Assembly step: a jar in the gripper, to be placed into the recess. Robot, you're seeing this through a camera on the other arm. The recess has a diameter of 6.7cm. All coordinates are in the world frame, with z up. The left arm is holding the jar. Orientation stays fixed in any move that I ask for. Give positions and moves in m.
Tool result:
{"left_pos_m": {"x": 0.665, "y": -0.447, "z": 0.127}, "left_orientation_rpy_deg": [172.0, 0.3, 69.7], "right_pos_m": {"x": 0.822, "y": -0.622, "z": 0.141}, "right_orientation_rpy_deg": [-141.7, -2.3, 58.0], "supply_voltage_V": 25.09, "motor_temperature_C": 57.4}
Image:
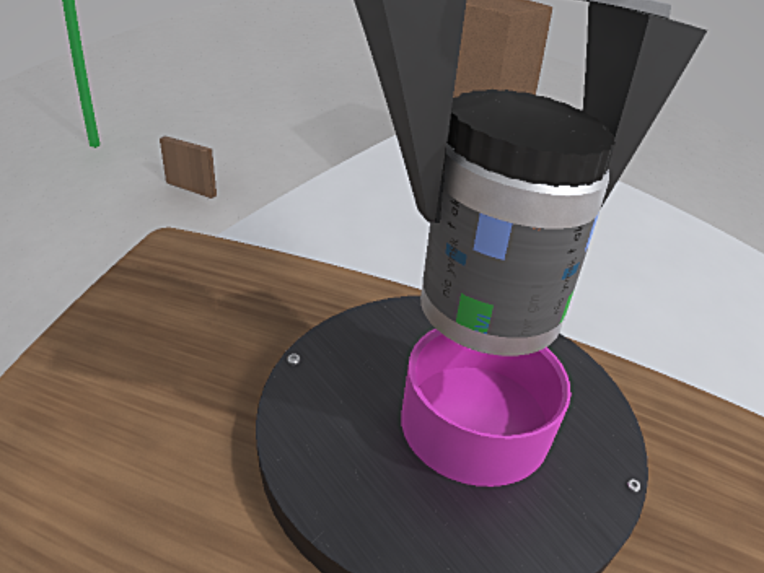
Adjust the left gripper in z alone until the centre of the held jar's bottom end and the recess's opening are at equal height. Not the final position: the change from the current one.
{"x": 0.000, "y": 0.000, "z": -0.027}
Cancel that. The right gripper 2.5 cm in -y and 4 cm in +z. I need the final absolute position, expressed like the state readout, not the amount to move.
{"x": 0.822, "y": -0.647, "z": 0.181}
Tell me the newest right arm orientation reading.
[-141.7, -2.3, 58.0]
